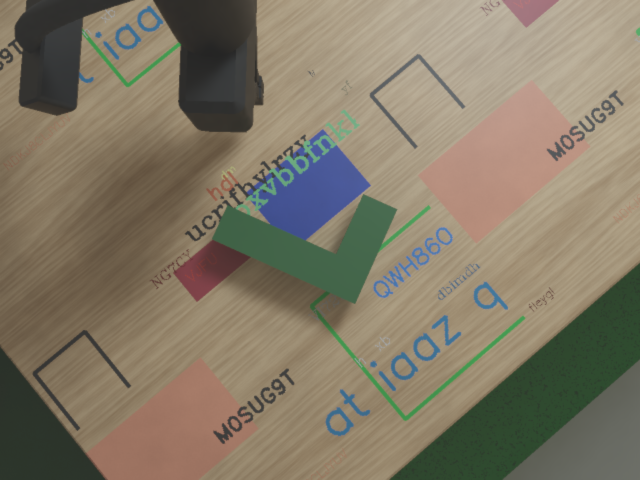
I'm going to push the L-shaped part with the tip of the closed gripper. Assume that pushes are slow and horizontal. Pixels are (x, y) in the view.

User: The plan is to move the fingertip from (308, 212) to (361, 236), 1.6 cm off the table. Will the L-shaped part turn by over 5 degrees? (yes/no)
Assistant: yes
